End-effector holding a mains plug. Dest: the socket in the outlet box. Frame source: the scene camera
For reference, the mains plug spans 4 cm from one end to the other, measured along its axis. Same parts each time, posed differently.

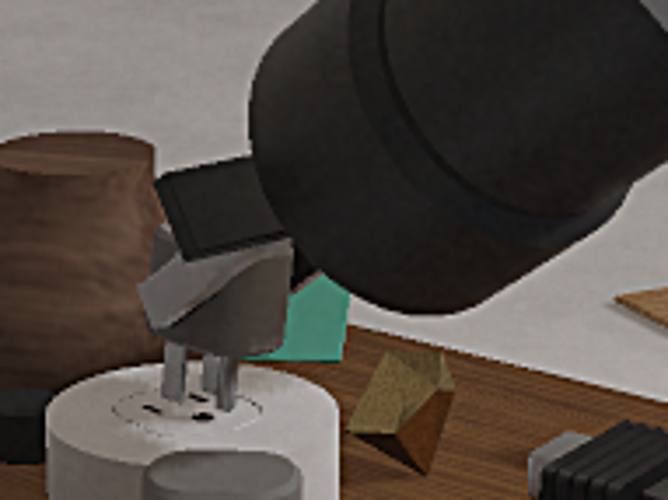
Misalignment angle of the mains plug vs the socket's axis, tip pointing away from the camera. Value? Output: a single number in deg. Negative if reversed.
-4
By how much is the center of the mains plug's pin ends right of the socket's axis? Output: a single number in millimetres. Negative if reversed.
4.4

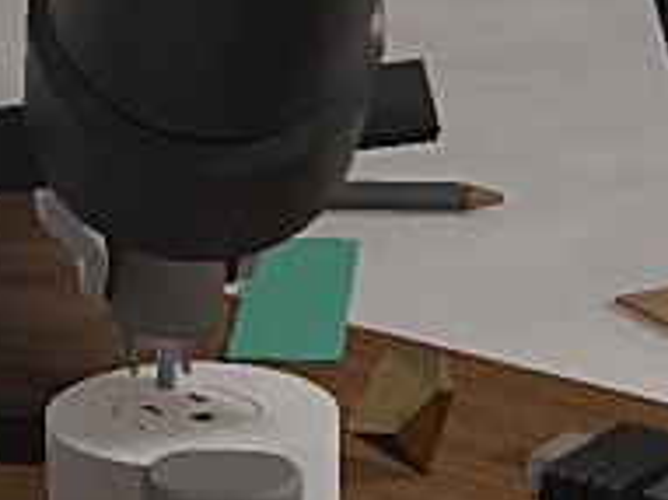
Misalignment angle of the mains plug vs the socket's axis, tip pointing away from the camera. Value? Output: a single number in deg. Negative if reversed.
1
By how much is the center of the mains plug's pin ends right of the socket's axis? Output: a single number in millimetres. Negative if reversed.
-6.0

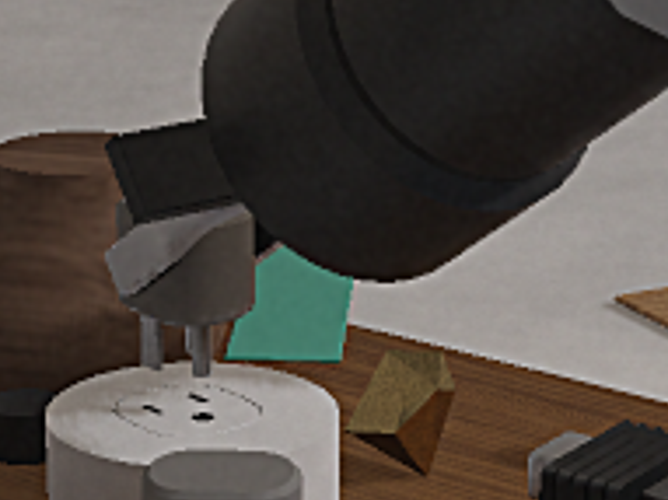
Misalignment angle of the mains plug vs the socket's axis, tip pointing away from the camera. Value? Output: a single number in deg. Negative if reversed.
0
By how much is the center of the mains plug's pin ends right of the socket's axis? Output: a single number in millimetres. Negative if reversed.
0.0

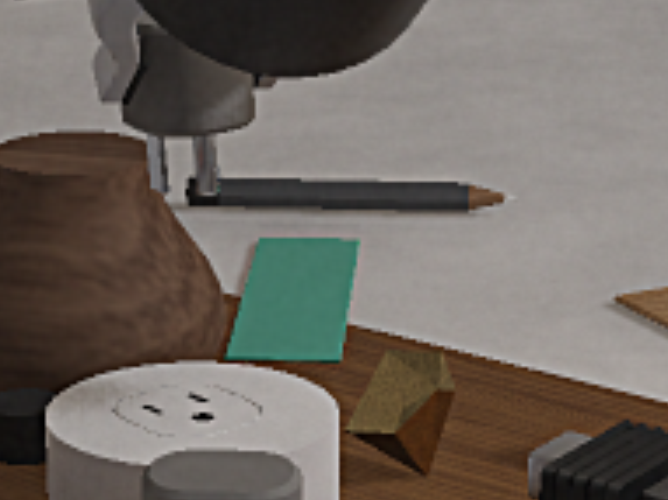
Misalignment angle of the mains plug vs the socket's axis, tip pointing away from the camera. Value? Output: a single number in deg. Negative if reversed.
-3
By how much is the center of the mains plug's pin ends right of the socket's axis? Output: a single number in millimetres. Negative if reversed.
2.5
